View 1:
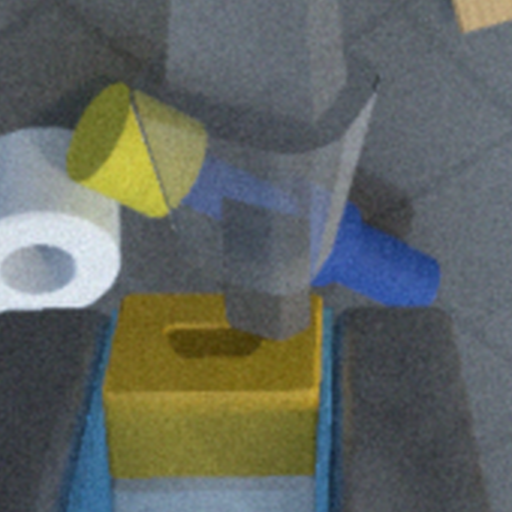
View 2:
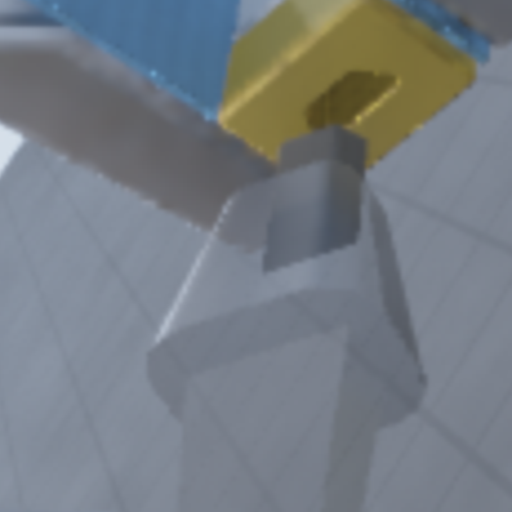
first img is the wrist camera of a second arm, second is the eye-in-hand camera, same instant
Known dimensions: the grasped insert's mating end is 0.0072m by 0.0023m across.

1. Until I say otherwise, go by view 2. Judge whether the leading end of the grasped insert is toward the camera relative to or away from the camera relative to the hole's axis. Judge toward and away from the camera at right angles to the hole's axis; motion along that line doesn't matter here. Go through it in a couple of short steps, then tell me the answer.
View 2: tip at (316, 144), hole at (346, 102)
View 1: tip at (261, 324), hole at (216, 340)
Let g be the gap along the axis, d the offset away from view 2's camera, and s the offset to the right in view 2
s ≈ -1.7 mm
In view 2 it looks 3.1 mm out along the axis: 0.65 g + 0.76 d + 0.01 s = 3.1
In view 1 it looks 3.4 mm across the axis (right is positive): 0.87 d - 0.49 s = 3.4
Solving: g = 1.3 mm, d = 3.0 mm
=> Away
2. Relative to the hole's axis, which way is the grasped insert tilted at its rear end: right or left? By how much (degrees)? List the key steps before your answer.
Tip at (316, 144)
30 mm back along its center line: (274, 478)
If it were straight, that would be at (274, 478)
The difference has a component of 0.0 px left
At about 16.88 px/mm, that's 0.0 / 16.88 = 0.0 mm
Its rear end leans asin(0.0 / 30) = 0° that way
=> 0°
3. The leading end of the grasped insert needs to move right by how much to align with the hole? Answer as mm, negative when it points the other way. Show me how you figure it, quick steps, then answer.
Tip at (316, 144), hole at (346, 102)
Gap along the axis ≈ 1.3 mm
Pushed straight in, it lands at (317, 131)
Its miss has a component of 24.6 px left
Scale that way ≈ 14.09 px/mm
Offset = 24.6 / 14.09 = 1.7 mm
=> +1.7
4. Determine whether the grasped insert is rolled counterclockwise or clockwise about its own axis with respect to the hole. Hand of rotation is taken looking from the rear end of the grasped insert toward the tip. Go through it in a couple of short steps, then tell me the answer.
Across its tip, its midline runs from (272, 159) to (360, 128)
Matched to the hole, that would run from (284, 171) to (349, 116)
So it's rolled about 22° clockwise
=> Clockwise
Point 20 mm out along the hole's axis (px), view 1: (208, 127)
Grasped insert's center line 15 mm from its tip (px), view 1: (258, 166)
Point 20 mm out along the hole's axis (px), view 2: (323, 307)
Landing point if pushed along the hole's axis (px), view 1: (261, 337)
